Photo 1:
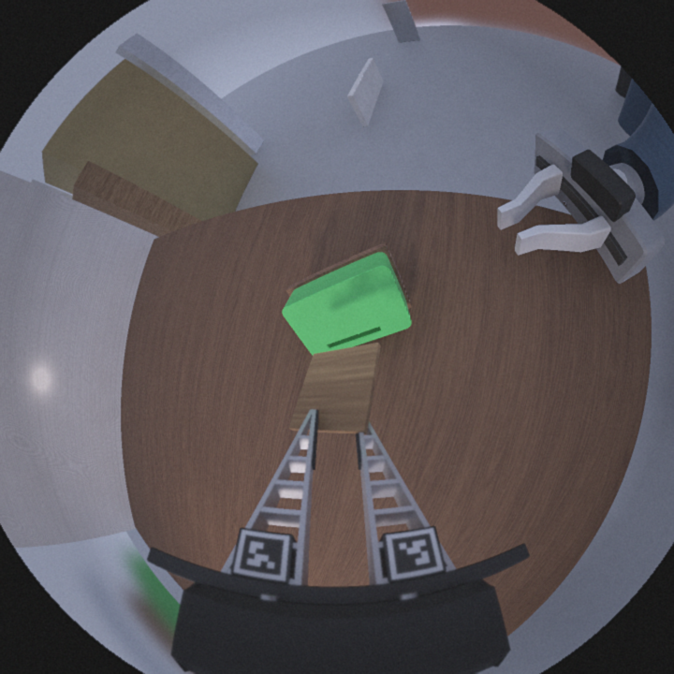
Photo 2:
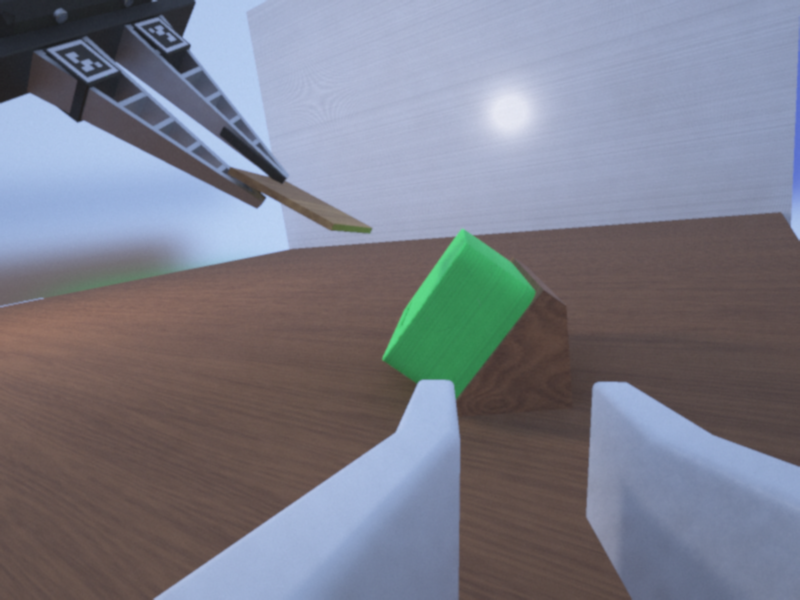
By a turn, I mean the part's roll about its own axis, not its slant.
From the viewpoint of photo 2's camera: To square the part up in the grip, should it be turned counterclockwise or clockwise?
counterclockwise
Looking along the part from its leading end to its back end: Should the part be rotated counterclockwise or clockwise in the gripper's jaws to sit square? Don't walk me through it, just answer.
counterclockwise
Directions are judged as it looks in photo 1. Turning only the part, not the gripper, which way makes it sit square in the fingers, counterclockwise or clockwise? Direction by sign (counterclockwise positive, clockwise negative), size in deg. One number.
-30
